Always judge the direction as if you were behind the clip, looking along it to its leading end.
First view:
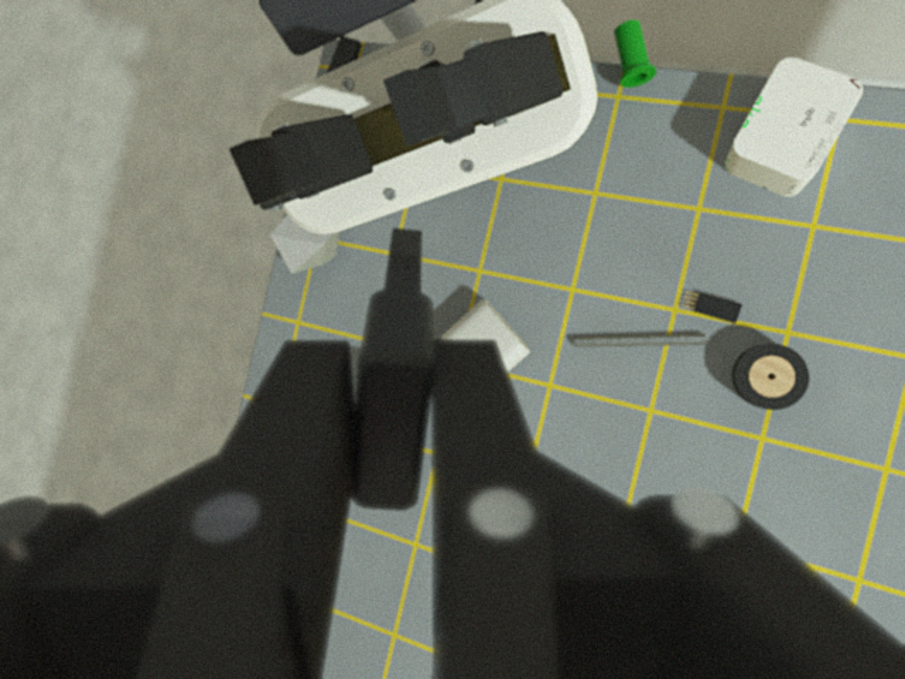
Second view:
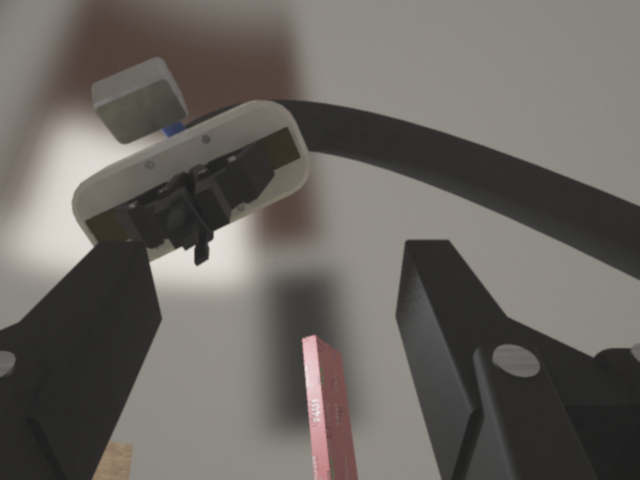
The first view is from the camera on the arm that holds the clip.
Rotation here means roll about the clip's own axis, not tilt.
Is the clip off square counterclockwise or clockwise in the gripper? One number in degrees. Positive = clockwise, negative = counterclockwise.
6
